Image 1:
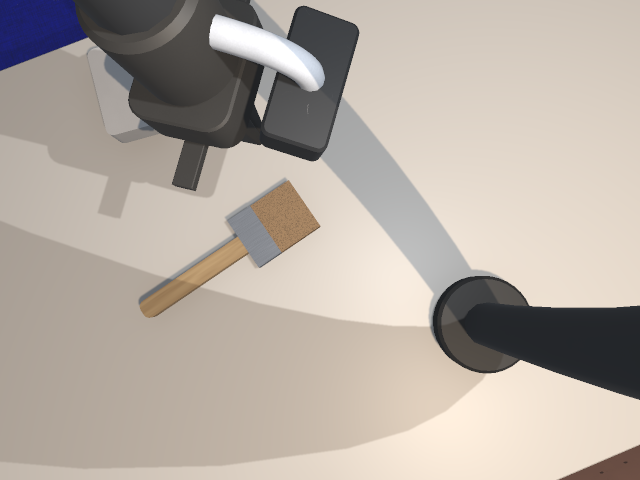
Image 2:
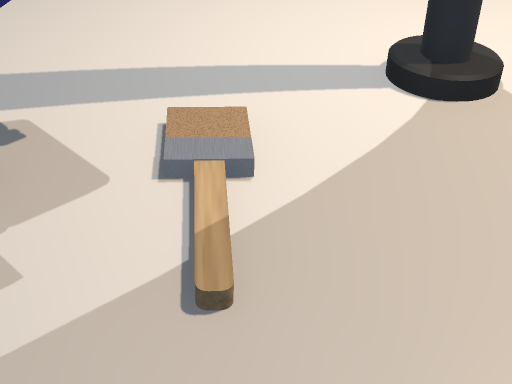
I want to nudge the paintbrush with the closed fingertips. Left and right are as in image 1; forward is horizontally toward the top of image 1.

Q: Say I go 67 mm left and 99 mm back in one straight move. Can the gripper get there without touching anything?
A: Yes.
